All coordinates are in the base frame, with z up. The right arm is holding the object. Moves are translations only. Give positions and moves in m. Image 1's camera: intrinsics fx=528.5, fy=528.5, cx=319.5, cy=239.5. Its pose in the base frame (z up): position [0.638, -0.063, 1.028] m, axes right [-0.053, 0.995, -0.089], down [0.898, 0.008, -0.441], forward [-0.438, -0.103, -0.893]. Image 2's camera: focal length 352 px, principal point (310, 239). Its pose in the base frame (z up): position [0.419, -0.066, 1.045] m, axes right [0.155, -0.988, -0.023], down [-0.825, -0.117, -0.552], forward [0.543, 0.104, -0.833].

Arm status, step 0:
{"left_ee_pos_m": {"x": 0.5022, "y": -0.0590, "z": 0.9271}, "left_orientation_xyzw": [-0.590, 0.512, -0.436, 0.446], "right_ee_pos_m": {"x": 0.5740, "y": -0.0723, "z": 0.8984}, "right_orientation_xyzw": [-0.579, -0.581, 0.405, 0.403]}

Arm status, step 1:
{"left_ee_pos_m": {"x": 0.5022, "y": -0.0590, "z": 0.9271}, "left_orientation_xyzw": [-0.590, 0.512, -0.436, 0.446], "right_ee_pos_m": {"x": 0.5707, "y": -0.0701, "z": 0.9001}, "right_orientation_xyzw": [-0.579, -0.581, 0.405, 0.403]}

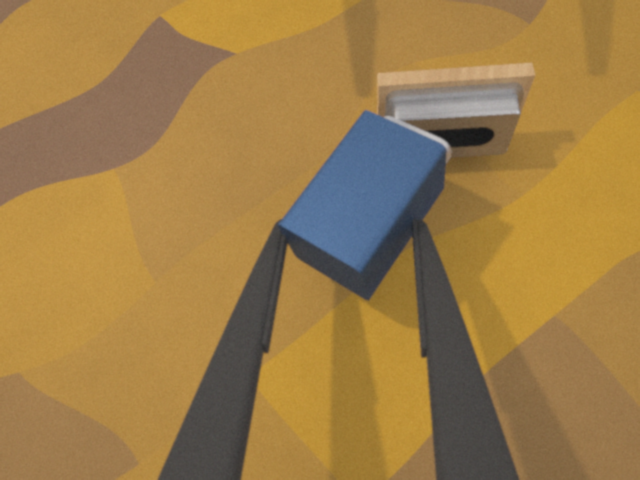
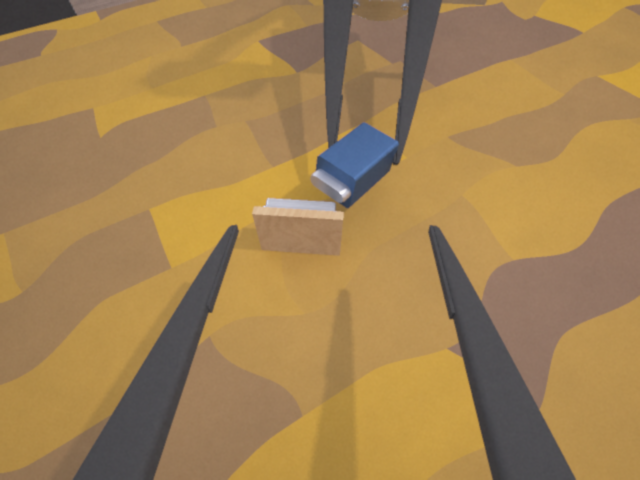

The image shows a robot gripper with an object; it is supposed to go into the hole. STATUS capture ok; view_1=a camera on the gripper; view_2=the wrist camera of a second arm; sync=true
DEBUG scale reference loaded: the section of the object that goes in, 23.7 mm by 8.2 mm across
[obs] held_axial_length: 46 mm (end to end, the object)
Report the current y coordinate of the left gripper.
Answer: -0.0590 m

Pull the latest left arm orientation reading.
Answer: [-0.590, 0.512, -0.436, 0.446]
